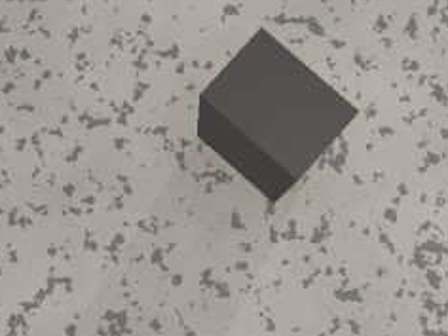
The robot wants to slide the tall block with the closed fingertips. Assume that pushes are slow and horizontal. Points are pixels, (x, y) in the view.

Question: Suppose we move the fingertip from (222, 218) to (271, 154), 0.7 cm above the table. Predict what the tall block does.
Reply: It slides, and turns counterclockwise by about 40° (seen from above).
